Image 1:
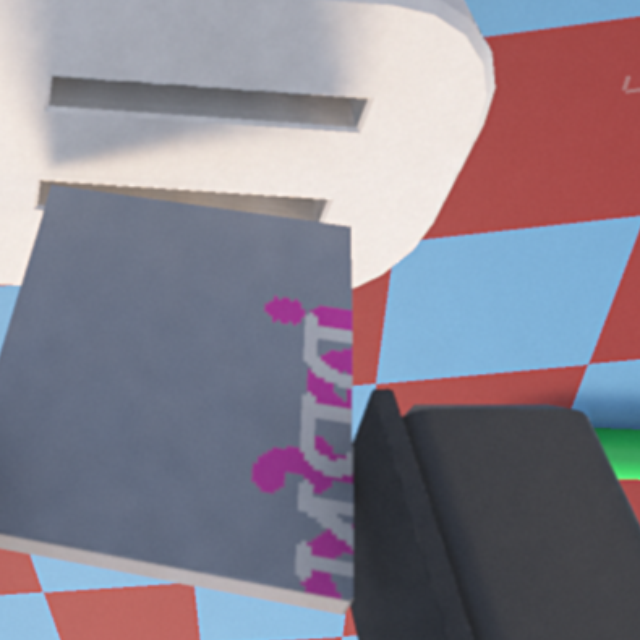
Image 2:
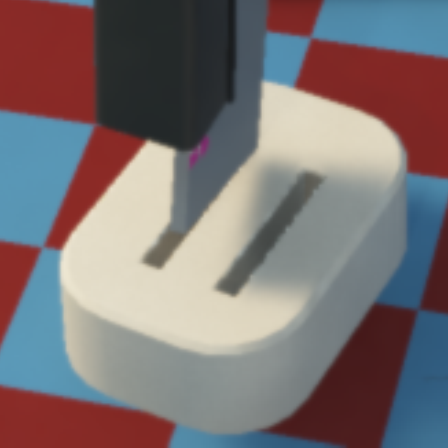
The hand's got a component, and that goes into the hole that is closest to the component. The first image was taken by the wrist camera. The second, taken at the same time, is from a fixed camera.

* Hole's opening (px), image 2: (197, 205)
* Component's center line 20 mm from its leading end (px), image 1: (167, 409)
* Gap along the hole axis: 4 mm
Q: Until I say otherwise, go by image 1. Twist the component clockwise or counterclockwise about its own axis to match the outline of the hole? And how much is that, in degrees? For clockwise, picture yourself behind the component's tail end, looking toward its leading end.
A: 5° clockwise
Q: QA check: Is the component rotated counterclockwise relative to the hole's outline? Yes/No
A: Yes
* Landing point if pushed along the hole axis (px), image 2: (216, 213)
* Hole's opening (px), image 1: (182, 204)
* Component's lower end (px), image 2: (215, 188)
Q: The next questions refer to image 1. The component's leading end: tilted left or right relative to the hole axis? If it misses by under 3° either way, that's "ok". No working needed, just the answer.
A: Right
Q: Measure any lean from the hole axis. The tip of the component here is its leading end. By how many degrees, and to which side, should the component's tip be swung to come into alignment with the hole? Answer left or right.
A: 11 degrees, left
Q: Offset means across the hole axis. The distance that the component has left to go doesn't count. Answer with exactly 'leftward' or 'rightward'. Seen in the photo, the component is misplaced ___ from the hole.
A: rightward
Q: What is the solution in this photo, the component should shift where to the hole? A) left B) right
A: A
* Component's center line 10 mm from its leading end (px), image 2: (219, 119)
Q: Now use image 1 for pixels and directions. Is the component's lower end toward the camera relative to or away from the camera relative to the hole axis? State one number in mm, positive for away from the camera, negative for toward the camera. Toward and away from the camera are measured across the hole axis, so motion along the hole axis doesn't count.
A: -3
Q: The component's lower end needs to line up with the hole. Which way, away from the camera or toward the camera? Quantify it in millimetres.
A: 3 mm away
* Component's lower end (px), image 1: (196, 213)
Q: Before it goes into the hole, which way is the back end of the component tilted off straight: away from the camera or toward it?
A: The back end is tilted 3° toward the camera.
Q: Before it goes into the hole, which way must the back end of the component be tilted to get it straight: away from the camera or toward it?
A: The back end must be tilted 3° away from the camera.
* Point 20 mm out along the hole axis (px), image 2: (192, 83)
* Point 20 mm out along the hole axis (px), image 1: (208, 392)
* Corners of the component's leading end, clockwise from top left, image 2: (243, 144), (258, 149), (184, 235), (169, 230)
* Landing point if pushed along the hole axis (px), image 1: (191, 179)
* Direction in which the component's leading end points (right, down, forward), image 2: [-0.04, 0.95, 0.31]
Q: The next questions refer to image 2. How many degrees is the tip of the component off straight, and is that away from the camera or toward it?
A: 10°, toward the camera
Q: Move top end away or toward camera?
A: toward
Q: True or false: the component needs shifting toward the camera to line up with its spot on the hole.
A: False
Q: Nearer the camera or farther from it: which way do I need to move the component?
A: Farther from it.
